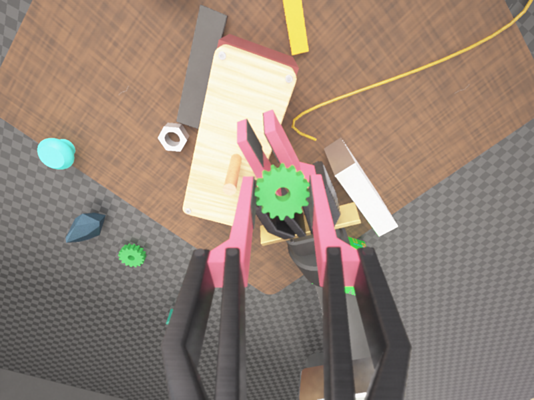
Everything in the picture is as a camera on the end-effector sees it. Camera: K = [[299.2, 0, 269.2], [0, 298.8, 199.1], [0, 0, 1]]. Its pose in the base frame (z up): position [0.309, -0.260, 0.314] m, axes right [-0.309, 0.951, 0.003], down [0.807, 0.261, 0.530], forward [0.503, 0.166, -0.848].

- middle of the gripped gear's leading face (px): (281, 189)
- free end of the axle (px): (229, 189)
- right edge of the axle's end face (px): (236, 190)
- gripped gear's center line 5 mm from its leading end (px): (282, 191)
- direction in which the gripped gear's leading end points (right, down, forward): [-0.04, -0.35, 0.94]
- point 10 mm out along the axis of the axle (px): (227, 197)
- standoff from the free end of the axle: 9.0 mm
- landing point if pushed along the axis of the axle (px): (281, 182)

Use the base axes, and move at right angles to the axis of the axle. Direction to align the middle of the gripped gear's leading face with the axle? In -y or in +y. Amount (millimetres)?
-y, 31.5 mm

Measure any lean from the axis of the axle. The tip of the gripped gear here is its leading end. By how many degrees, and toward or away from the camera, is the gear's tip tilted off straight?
11 degrees, away from the camera.

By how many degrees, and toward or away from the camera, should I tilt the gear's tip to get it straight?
11 degrees, toward the camera.

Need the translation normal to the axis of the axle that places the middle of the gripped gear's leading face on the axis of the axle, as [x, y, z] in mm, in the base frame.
[15.9, -31.5, 0.0]

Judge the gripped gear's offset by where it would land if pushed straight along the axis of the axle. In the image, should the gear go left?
Yes

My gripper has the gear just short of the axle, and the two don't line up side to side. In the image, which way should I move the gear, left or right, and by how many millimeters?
Left, 34.3 mm

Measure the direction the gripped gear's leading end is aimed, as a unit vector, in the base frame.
[0.20, 0.03, -0.98]

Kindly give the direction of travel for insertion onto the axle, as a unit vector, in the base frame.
[0.00, 0.00, -1.00]

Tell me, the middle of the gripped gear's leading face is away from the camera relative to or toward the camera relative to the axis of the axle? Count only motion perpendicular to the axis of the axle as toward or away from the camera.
toward

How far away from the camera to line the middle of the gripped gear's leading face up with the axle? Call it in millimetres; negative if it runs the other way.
8.6
